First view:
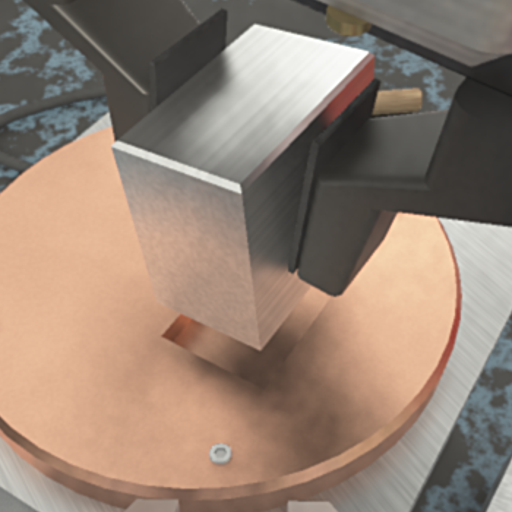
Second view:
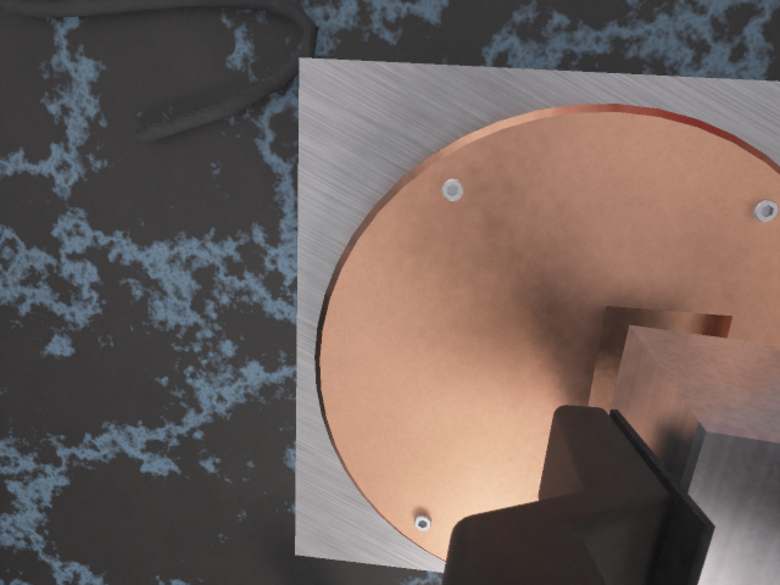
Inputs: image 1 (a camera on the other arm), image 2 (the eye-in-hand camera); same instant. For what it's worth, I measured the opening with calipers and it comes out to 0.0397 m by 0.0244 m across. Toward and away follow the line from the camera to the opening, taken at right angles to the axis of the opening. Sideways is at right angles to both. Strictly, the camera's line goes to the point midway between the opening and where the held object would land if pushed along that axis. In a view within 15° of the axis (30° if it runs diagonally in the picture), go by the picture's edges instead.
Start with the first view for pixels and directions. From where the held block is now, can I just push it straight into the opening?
No. Tilt the held block's back end 5° to the right and 2° toward the viewer, pivoting on its leading end. Then guide it straight in.
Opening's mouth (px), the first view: (263, 296)
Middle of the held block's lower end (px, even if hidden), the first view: (264, 262)
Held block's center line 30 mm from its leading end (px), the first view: (251, 128)
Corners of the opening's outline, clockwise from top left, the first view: (262, 219), (357, 259), (264, 389), (160, 336)
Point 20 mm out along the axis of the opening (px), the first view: (264, 226)
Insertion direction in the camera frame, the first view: [0.00, 0.57, 0.82]
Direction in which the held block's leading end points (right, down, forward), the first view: [0.08, 0.60, 0.80]
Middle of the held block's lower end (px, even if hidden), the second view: (671, 428)
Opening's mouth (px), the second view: (649, 400)
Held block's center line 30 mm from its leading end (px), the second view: (740, 542)
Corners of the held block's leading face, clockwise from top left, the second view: (631, 328), (763, 346), (707, 520), (591, 499)
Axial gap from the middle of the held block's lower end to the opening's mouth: 11 mm
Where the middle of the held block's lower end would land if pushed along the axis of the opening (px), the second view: (650, 401)
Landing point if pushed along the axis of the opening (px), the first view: (263, 297)
